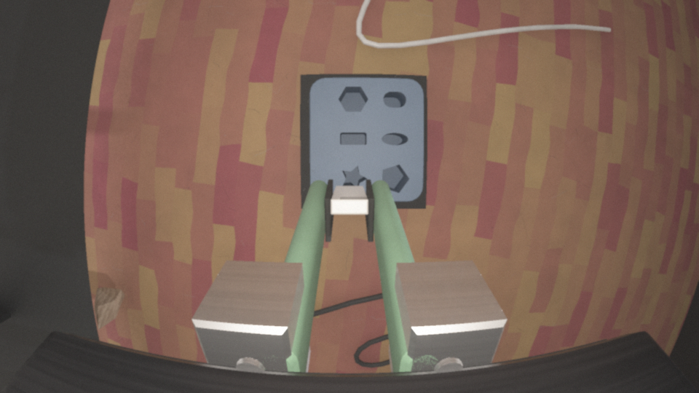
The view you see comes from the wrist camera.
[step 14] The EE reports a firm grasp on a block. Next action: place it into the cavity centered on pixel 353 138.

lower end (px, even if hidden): (349, 191)
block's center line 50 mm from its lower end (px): (349, 206)
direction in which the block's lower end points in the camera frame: [0.00, -0.14, 0.99]
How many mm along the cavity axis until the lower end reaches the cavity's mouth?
Can't tell exactly from nearly end-on: about 20 to 43 mm. A look from the side would help.
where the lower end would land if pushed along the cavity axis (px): (349, 185)
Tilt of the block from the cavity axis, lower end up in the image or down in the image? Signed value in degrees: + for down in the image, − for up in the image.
0
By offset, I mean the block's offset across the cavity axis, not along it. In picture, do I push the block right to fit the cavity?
Yes
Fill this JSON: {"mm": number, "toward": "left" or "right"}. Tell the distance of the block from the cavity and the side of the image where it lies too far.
{"mm": 2.5, "toward": "left"}
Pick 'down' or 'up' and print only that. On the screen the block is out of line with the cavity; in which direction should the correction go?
up
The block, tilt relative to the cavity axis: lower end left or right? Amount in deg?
0°
